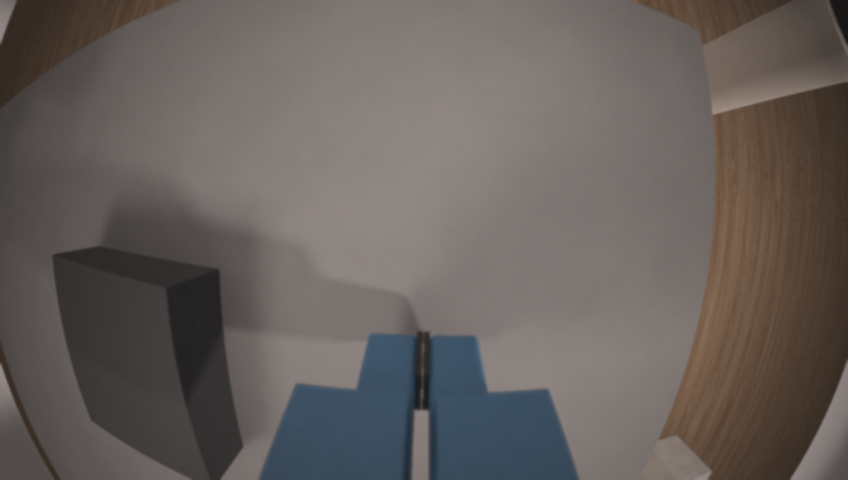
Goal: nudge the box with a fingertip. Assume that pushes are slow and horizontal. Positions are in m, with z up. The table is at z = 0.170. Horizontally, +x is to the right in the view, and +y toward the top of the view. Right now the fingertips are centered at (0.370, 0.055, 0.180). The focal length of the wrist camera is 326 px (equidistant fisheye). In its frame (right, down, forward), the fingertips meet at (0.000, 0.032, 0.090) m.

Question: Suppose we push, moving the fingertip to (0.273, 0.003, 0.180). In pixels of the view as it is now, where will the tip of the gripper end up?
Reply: (194, 436)

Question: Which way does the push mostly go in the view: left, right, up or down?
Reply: left

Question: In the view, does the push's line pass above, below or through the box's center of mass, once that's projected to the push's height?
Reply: Below it

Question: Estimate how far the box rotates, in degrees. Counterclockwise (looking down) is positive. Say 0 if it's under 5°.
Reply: -36

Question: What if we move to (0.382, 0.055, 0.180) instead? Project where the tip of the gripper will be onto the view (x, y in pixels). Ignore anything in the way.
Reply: (466, 349)

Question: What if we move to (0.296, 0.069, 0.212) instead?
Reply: (129, 323)
